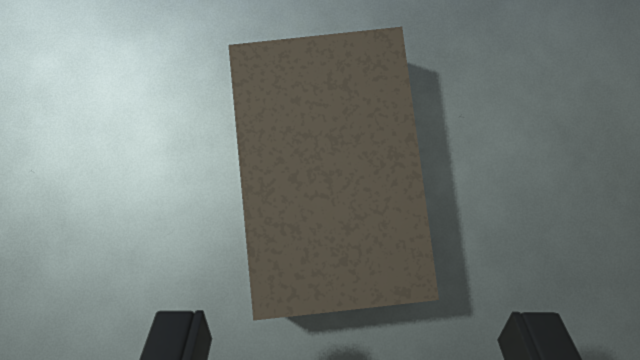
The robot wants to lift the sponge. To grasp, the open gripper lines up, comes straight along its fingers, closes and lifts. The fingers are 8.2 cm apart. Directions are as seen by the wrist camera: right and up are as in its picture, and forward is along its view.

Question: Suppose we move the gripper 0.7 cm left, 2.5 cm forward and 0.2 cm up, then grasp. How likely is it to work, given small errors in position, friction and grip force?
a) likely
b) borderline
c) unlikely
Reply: c

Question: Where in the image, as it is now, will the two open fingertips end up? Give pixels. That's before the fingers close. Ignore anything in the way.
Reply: (208, 293) and (449, 294)

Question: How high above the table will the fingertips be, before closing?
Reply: 4.0 cm

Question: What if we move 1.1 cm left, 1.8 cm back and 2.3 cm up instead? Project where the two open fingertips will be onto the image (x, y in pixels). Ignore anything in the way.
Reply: (139, 252) and (489, 253)
